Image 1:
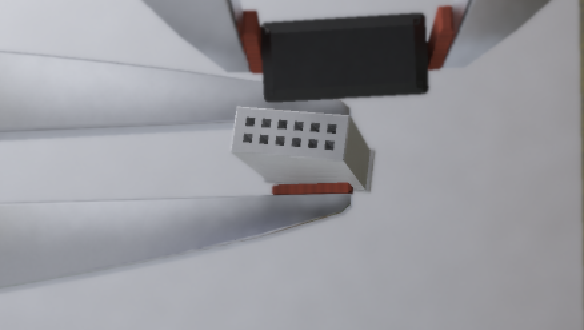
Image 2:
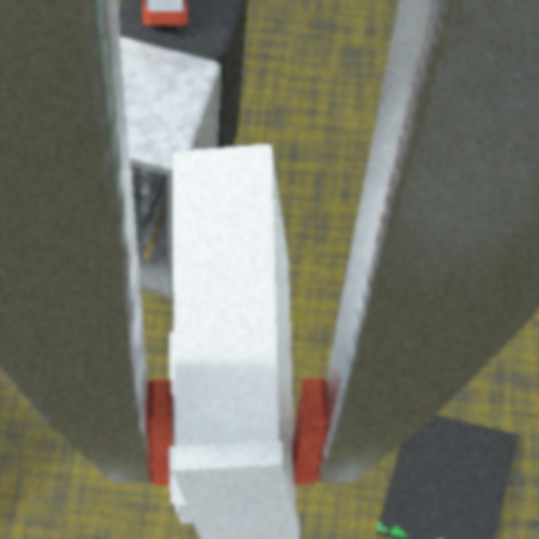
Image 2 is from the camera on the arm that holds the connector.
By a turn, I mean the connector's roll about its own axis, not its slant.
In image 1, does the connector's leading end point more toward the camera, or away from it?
Toward
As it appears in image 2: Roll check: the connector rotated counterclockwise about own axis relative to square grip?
Yes
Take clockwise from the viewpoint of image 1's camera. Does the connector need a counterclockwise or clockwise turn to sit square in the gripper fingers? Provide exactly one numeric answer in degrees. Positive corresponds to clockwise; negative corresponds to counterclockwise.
-7
